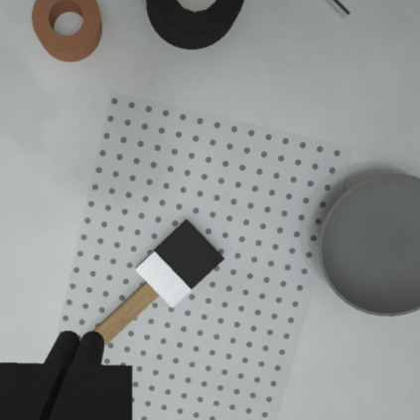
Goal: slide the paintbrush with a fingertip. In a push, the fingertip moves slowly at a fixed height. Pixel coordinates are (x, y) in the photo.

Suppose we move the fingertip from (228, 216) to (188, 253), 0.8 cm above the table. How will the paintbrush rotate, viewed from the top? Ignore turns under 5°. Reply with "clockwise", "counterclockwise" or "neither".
neither
